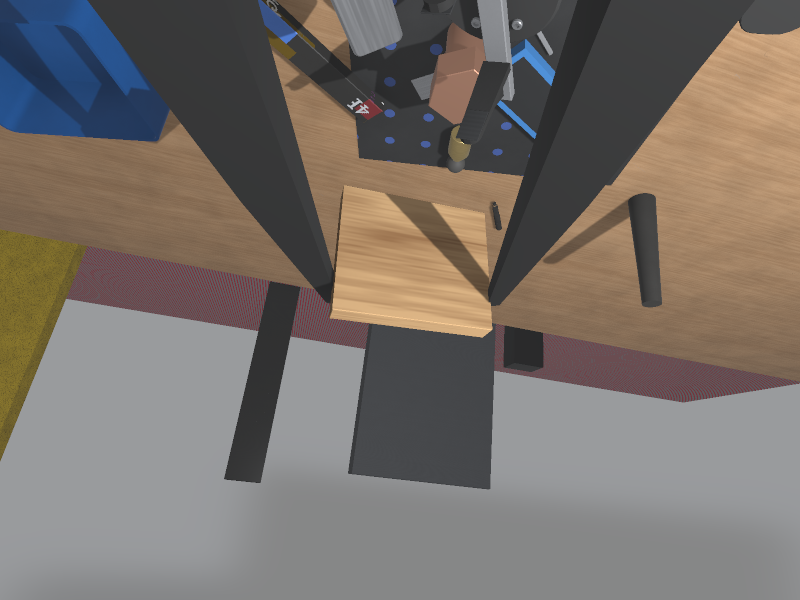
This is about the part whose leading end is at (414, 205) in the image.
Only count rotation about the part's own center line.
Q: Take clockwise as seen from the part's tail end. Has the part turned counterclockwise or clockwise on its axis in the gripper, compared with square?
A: clockwise
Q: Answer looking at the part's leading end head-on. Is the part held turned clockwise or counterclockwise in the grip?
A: counterclockwise
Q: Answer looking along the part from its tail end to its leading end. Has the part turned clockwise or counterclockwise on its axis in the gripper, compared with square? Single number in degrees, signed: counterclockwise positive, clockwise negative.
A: -16.7
